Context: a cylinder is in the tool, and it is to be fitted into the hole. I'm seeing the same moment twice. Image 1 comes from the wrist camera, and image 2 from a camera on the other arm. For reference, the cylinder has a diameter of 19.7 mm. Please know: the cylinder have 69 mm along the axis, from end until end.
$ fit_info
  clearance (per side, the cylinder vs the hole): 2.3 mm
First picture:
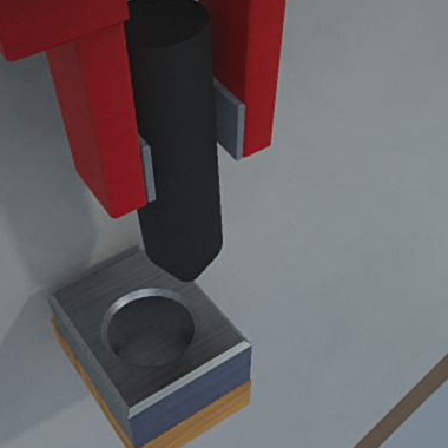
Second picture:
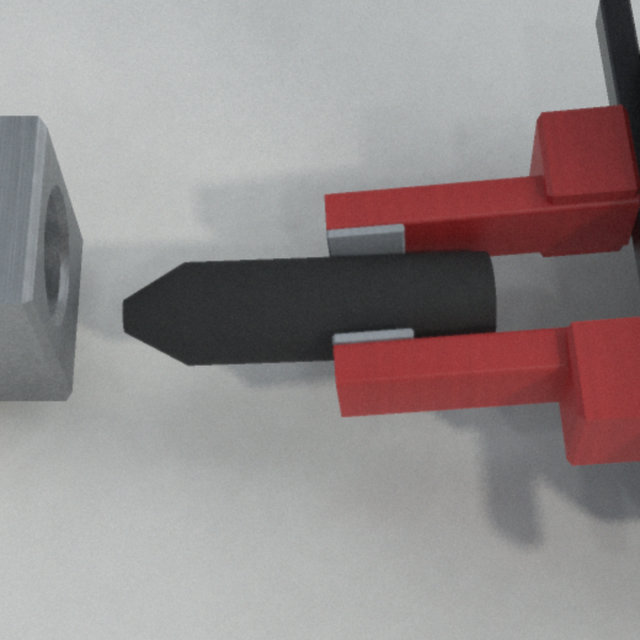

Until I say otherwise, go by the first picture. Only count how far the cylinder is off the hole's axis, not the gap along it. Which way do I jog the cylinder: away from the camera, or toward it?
toward
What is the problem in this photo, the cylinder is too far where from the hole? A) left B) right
B
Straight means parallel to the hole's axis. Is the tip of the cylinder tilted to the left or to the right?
The tip is tilted to the right.
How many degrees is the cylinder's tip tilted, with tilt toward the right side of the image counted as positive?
2°
